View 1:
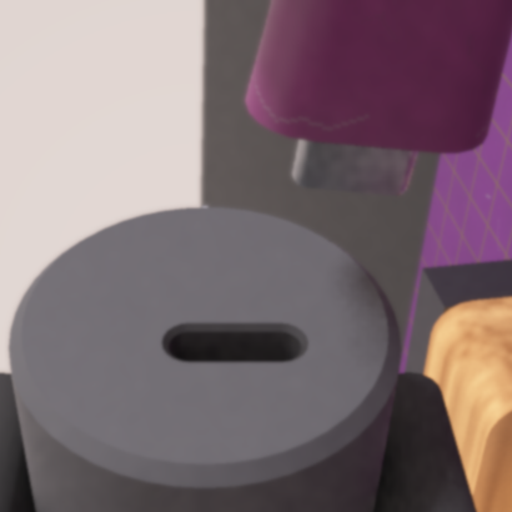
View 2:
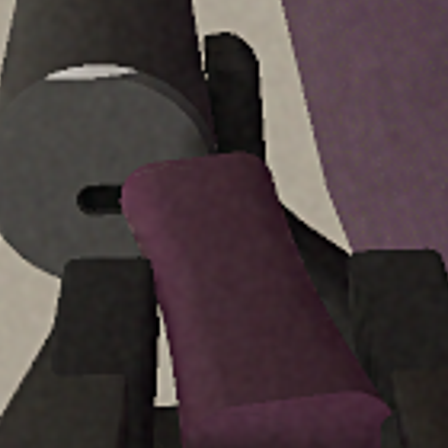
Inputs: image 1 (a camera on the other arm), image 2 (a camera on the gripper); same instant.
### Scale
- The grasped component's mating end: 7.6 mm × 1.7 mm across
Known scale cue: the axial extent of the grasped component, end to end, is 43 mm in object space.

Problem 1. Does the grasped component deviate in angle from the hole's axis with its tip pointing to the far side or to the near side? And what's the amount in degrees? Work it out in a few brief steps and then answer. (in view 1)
Tip at (349,184)
10 mm back along its center line: (383,46)
If it were straight, that would be at (365,46)
The difference has a component of 1.4 px to the far side
At about 8.62 px/mm, that's 1.4 / 8.62 = 0.2 mm
Its back end leans asin(0.2 / 10) = 1° that way, so its tip points to the near side
Answer: 1° to the near side
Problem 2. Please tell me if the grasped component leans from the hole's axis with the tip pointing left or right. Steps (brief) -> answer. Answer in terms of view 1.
Tip at (349,184)
10 mm back along its center line: (383,46)
If it were straight, that would be at (365,46)
The difference has a component of 19.0 px right
At about 17.25 px/mm, that's 19.0 / 17.25 = 1.1 mm
Its back end leans asin(1.1 / 10) = 6° that way, so its tip points left
Answer: left
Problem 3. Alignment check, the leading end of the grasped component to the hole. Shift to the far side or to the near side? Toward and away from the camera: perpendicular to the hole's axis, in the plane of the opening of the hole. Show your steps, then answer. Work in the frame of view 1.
View 1: tip at (349,184), hole at (235,342)
View 2: tip at (188,166), hole at (120,198)
Let g be the gap along the axis, d the offset away from view 1's camera, and s the offset to the right in view 1
s ≈ 6.6 mm
In view 1 it looks 10.5 mm out along the axis: 0.7 g + 0.71 d - 0.05 s = 10.5
In view 2 it looks -3.1 mm out along the axis: 0.47 g - 0.88 d + 0.03 s = -3.1
Solving: g = 7.6 mm, d = 7.8 mm
Answer: near side
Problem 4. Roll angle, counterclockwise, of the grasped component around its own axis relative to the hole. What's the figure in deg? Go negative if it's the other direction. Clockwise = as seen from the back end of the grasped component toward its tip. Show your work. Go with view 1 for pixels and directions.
Across its tip, its midline runs from (292,178) to (405,189)
Matched to the hole, that would run from (292,178) to (405,189)
So it's rolled about 0°
Answer: 0
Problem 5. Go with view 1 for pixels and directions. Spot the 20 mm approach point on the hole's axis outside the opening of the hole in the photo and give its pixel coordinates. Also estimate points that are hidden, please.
(242,71)
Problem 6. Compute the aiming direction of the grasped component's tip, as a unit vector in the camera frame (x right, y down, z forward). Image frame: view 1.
[-0.11, 0.73, 0.67]
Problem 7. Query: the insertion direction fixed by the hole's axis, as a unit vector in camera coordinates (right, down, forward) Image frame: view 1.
[0.00, 0.73, 0.68]
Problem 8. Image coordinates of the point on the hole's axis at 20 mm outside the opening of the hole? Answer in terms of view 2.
(121,304)
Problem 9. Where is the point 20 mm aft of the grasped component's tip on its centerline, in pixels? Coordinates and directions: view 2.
(227,272)
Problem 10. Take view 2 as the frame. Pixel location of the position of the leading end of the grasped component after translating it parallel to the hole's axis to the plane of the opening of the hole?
(184,134)
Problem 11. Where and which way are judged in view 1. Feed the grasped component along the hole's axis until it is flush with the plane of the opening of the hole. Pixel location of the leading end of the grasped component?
(339,270)
